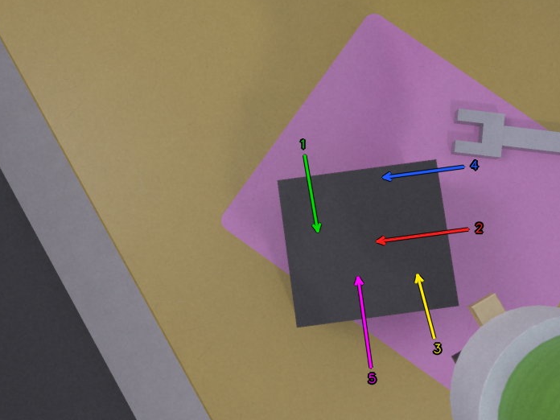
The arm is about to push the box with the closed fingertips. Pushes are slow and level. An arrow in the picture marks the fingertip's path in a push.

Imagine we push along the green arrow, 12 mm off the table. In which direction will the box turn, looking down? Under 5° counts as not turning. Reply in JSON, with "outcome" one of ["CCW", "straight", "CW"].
{"outcome": "CCW"}

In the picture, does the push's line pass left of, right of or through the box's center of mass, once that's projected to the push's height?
Left of it

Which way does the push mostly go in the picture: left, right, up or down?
down

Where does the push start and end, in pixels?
From (304, 155) to (317, 231)
